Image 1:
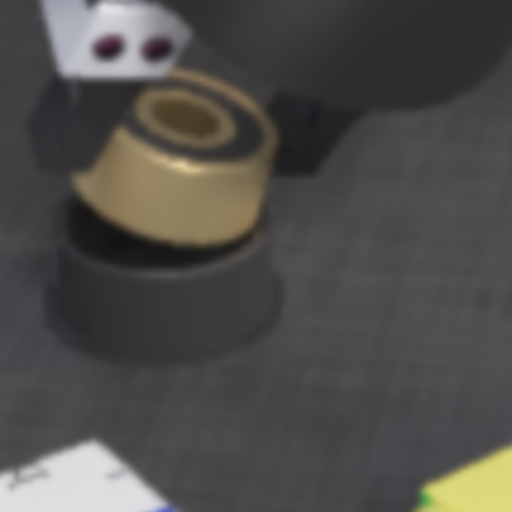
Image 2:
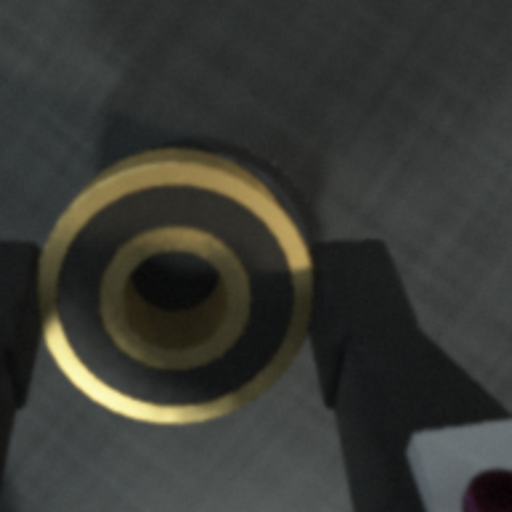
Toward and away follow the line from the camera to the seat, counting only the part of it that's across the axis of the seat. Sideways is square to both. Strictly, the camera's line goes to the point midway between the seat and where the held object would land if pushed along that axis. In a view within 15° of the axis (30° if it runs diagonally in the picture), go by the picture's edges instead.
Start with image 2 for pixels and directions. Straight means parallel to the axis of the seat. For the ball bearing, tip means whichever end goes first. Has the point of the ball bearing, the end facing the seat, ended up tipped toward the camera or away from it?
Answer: Away from it

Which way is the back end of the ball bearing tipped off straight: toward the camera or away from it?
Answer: The back end is tipped toward the camera.

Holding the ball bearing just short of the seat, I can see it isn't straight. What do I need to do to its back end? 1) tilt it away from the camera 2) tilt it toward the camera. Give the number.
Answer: 1

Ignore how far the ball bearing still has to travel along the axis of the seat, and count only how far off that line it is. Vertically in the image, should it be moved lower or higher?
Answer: Lower

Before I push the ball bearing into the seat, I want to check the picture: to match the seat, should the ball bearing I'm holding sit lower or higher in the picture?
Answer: lower

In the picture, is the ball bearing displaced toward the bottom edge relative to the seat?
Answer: No

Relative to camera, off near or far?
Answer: Near

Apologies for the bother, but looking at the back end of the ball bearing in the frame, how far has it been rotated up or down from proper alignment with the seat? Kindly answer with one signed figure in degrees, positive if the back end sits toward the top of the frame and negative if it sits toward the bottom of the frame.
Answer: -14°
